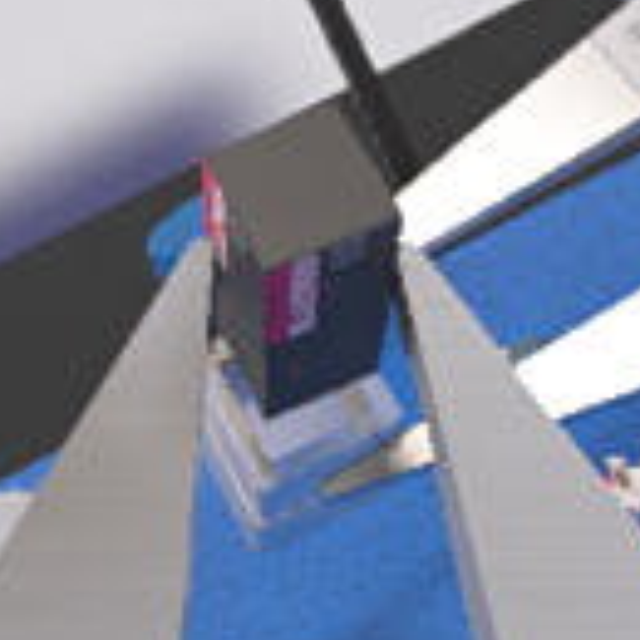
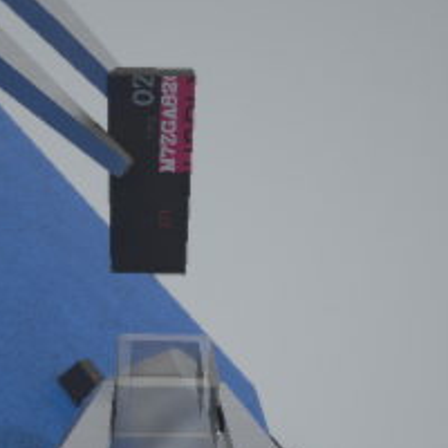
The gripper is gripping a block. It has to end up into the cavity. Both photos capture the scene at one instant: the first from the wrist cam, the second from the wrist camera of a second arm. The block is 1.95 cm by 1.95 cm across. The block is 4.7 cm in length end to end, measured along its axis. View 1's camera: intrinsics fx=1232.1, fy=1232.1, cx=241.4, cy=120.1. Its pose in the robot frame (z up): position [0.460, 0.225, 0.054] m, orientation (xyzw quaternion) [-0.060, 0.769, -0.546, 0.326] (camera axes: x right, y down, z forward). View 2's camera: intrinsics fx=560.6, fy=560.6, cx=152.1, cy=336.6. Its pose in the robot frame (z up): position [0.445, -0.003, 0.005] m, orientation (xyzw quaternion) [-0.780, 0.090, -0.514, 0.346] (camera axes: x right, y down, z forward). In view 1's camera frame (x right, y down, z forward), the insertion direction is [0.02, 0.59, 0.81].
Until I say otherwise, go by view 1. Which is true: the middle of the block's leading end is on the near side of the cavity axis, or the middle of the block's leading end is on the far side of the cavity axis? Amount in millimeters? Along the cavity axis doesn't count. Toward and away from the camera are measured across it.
Near side, 6.0 mm
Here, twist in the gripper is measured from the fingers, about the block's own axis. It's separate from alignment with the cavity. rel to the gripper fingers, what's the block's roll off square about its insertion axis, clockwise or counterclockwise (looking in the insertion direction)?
counterclockwise
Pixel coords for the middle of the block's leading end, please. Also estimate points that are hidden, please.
(294, 345)
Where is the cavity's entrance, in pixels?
(293, 386)
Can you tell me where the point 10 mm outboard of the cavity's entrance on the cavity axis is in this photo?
(294, 362)
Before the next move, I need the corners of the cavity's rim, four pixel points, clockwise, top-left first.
(215, 363), (315, 315), (373, 408), (270, 462)
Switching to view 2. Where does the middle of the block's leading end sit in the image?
(149, 260)
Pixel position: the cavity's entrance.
(165, 358)
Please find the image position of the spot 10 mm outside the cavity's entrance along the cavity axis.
(166, 328)
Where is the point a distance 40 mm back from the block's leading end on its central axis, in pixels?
(152, 102)
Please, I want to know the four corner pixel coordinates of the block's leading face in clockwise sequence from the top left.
(119, 247), (183, 249), (184, 275), (112, 272)
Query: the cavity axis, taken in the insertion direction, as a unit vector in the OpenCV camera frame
[-0.02, 0.87, 0.49]
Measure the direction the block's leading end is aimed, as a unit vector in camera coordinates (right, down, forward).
[-0.02, 0.87, 0.49]
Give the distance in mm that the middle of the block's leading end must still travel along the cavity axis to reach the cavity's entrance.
29.2 mm
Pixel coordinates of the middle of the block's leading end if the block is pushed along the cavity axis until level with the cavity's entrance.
(148, 352)
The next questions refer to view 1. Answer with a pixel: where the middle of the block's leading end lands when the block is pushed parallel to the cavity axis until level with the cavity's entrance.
(291, 418)
